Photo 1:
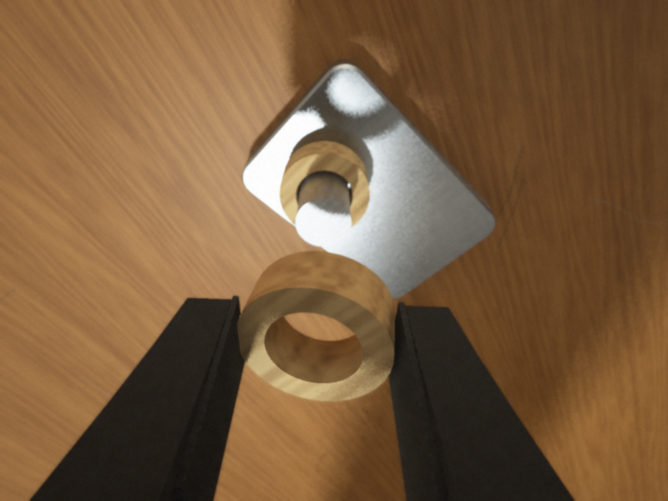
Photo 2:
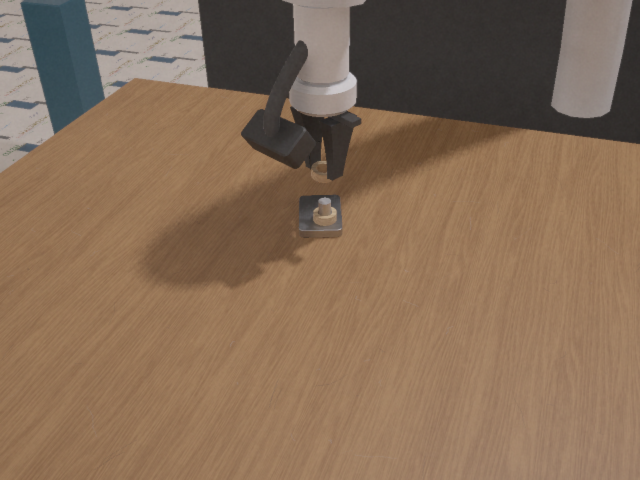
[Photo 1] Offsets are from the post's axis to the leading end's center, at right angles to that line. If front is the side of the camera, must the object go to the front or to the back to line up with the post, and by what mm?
To the back, 1.3 mm.
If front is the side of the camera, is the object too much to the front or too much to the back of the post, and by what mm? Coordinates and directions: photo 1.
Too much to the front, 1.3 mm.
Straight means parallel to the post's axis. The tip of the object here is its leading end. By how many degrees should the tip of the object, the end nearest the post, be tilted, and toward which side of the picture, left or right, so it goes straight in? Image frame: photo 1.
9° to the left
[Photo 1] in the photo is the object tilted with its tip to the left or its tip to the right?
right
